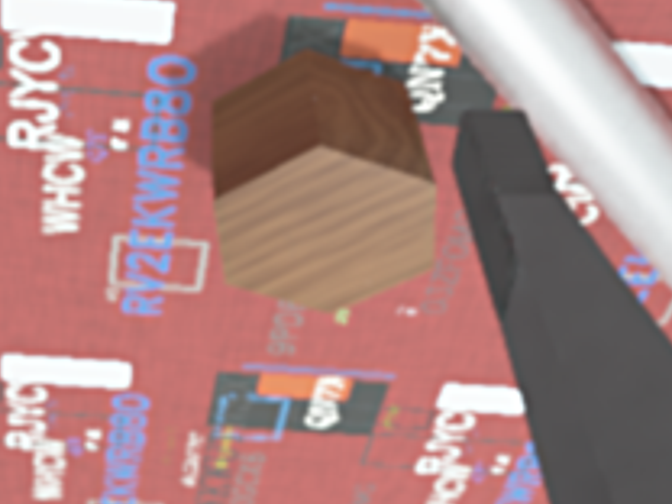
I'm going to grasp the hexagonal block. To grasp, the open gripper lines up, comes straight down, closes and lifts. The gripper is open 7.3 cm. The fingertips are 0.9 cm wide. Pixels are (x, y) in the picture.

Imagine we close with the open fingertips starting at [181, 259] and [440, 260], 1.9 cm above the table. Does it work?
No.
